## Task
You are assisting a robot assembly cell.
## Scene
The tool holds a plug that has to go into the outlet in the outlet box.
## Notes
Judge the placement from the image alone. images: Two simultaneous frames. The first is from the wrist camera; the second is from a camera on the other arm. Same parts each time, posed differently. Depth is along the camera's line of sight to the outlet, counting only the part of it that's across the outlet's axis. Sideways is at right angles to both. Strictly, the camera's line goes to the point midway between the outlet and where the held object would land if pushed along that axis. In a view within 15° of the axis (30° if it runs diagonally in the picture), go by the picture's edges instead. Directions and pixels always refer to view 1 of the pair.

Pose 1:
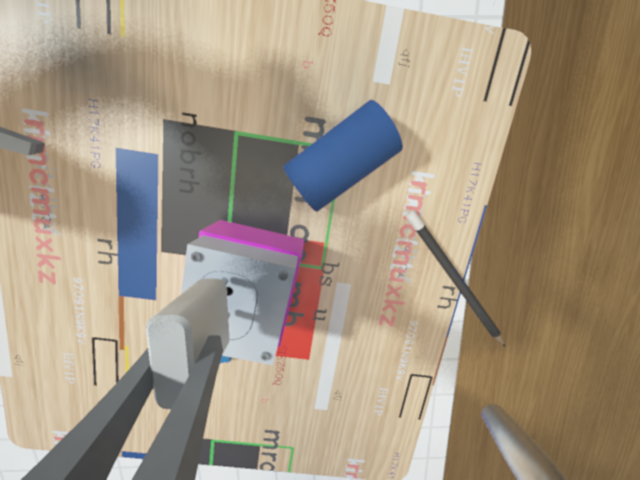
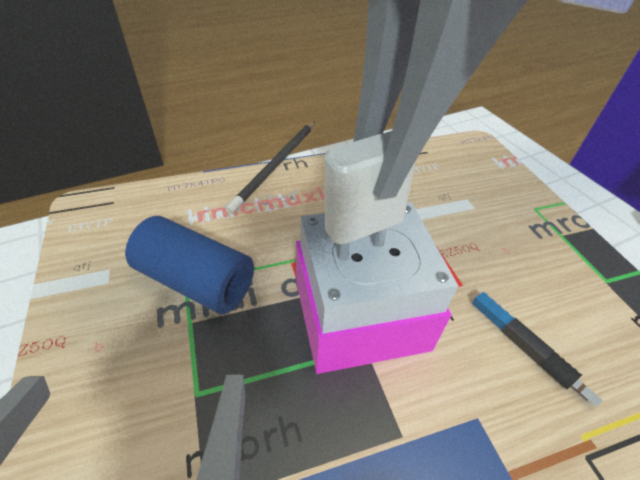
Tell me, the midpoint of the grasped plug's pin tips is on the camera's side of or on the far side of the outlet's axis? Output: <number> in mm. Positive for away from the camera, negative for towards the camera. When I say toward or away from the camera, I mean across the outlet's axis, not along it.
-7
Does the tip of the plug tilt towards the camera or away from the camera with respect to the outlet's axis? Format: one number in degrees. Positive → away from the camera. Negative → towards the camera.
3
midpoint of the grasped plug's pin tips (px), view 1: (225, 297)
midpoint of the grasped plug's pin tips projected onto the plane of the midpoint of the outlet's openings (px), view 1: (227, 294)
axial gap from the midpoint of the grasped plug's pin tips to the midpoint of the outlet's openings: 4 mm

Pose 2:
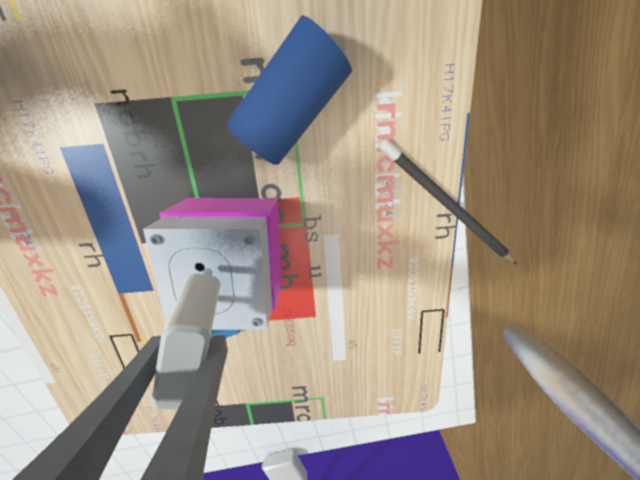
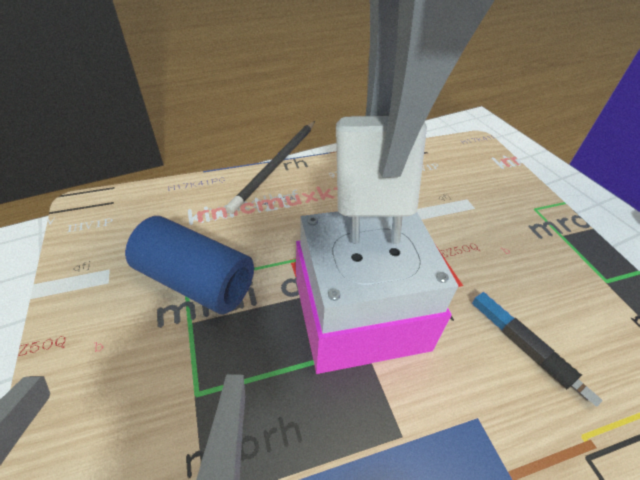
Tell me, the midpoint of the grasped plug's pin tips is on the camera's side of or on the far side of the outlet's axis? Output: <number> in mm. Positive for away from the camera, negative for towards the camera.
-2
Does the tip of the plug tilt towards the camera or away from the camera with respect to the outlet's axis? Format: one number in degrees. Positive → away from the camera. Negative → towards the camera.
9
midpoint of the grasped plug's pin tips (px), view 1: (204, 288)
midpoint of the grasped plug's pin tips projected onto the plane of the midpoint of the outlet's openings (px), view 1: (208, 282)
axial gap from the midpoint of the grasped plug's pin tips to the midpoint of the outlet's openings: 5 mm

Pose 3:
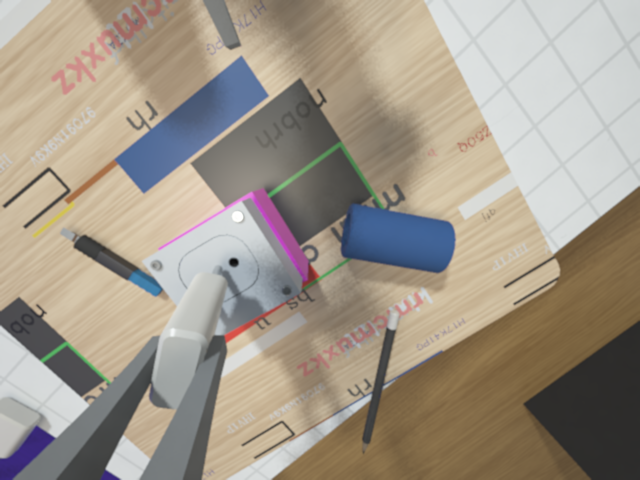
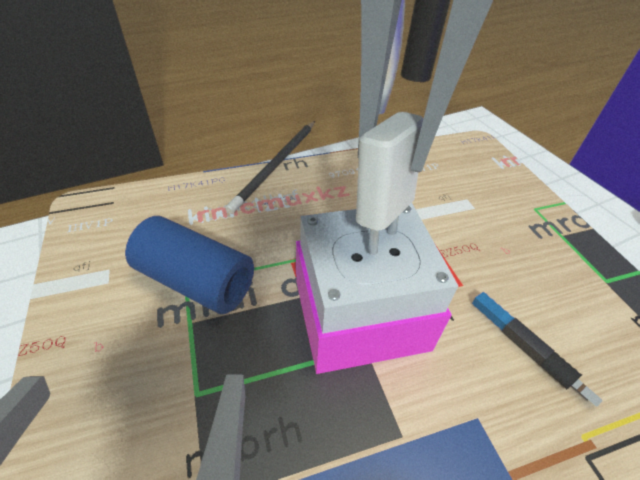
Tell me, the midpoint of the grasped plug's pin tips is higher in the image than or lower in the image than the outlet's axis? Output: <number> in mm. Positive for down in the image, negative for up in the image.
6
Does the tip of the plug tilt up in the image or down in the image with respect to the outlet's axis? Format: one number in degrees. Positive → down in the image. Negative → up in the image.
-8
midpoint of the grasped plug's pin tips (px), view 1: (214, 284)
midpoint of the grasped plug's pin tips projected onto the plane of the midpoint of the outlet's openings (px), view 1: (216, 281)
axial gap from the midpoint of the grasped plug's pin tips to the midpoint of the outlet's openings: 3 mm
